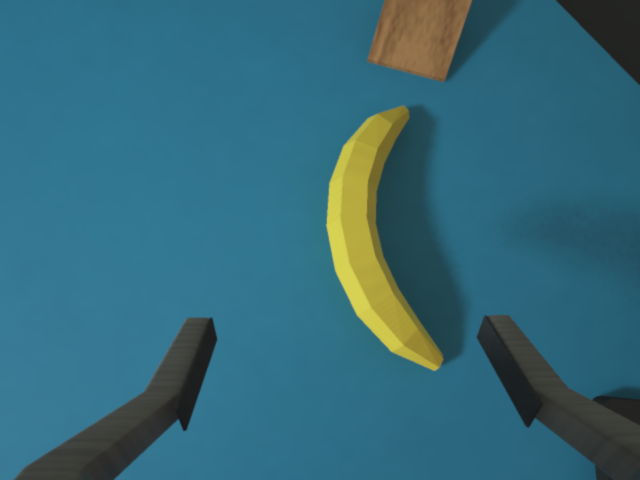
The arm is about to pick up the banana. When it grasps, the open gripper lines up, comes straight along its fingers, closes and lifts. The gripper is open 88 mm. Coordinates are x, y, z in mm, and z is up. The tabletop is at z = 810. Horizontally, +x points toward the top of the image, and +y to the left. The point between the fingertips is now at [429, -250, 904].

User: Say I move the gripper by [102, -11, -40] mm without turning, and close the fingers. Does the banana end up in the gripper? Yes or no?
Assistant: No

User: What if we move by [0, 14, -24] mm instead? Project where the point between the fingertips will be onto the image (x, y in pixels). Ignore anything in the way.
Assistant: [308, 326]

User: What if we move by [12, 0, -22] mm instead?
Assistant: [341, 295]

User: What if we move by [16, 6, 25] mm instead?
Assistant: [332, 266]

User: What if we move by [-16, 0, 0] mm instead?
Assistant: [349, 380]

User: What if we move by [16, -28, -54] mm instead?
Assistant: [393, 292]

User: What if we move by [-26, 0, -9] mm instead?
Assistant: [347, 405]
